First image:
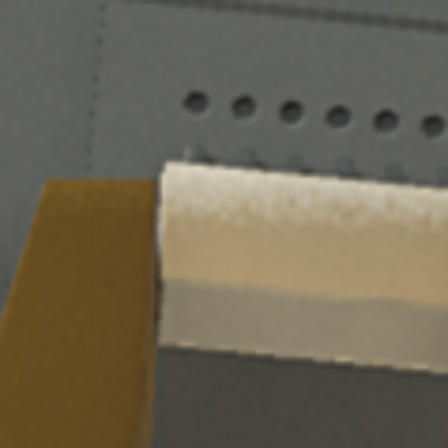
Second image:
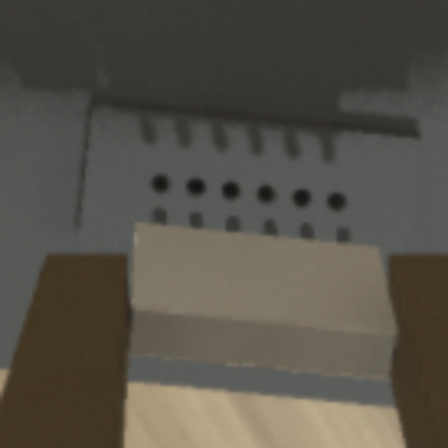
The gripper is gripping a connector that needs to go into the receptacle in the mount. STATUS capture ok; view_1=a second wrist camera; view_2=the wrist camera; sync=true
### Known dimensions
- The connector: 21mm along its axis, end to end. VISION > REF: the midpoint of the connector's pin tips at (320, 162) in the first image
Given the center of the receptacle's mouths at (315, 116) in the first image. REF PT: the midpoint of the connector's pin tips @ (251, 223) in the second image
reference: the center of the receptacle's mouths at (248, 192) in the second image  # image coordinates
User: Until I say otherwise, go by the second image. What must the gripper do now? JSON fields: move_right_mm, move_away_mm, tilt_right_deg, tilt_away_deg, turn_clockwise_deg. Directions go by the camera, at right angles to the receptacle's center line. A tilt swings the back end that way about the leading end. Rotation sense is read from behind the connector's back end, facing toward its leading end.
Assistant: {"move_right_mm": 0.0, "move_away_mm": 0.1, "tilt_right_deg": 0, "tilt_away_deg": 0, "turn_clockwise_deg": 0}
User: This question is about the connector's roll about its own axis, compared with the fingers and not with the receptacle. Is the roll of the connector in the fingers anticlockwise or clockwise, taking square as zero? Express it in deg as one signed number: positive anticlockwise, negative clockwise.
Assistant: -6
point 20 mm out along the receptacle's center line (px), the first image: (329, 259)
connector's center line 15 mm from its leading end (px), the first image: (331, 277)
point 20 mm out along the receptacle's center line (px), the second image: (258, 297)
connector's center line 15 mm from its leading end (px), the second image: (258, 306)
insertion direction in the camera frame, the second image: [0.00, -0.21, 0.98]
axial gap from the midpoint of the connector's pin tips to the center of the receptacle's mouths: 6.8 mm
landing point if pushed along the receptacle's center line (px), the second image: (248, 191)
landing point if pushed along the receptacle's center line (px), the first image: (315, 118)
